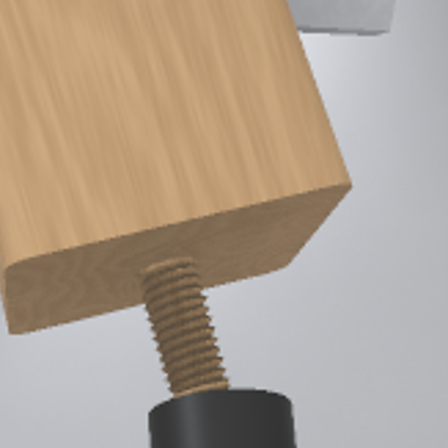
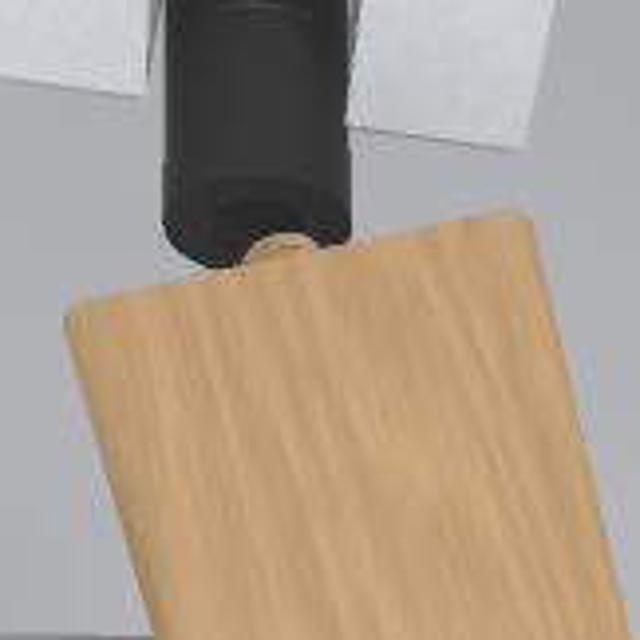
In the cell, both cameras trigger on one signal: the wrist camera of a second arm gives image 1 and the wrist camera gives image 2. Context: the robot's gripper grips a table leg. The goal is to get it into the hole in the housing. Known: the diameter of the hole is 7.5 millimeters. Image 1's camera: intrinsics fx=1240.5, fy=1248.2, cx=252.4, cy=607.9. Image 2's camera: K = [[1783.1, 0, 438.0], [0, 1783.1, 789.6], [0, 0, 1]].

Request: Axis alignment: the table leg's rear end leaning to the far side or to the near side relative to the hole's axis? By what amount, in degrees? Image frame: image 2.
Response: 10 deg to the near side
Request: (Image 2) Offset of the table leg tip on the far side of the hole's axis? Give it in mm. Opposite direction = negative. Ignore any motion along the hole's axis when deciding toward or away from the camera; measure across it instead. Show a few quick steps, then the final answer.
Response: Image 2: tip at (281, 259), hole at (258, 228)
Image 1: tip at (201, 395), hole at (220, 411)
Let g be the gap along the axis, d the offset away from image 2's camera, and s the offset to the right in image 2
s ≈ 1.6 mm
In image 2 it looks 2.1 mm out along the axis: 0.86 g + 0.51 d = 2.1
In image 1 it looks 1.6 mm out along the axis: 0.96 g - 0.28 d + 0.02 s = 1.6
Solving: g = 1.9 mm, d = 0.9 mm
Answer: +0.9
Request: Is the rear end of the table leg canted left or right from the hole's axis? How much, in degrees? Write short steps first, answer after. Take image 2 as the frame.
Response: Tip at (281, 259)
20 mm back along its center line: (343, 494)
If it were straight, that would be at (284, 523)
The difference has a component of 58.0 px right
At about 14.81 px/mm, that's 58.0 / 14.81 = 3.9 mm
Its rear end leans asin(3.9 / 20) = 11° that way, so its tip points left
Answer: 11 deg right
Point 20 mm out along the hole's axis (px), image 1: (201, 204)
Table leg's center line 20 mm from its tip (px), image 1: (141, 181)
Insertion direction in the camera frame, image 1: [0.09, 0.99, -0.12]
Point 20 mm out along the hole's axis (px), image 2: (261, 492)
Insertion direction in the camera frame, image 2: [-0.03, -0.97, 0.23]
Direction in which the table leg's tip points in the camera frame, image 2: [-0.24, -0.89, 0.38]
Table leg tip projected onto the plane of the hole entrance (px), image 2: (280, 235)
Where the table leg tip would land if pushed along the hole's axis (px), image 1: (202, 415)
